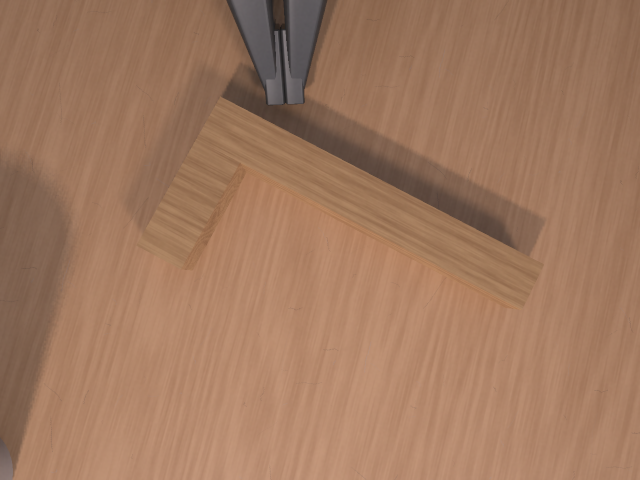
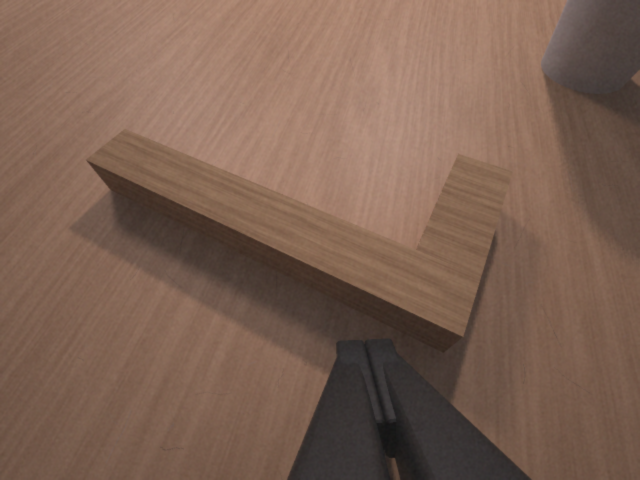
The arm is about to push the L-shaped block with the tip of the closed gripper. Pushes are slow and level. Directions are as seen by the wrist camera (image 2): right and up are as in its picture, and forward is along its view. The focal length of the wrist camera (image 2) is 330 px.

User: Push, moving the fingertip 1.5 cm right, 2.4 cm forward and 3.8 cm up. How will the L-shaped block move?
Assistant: It slides, and turns counterclockwise by about 20° (seen from above).

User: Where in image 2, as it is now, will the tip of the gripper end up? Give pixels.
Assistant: [393, 241]

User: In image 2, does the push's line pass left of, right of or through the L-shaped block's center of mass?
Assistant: Right of it

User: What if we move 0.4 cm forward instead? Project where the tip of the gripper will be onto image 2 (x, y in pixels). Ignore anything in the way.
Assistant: [362, 350]

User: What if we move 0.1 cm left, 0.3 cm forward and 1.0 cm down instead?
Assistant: [358, 380]
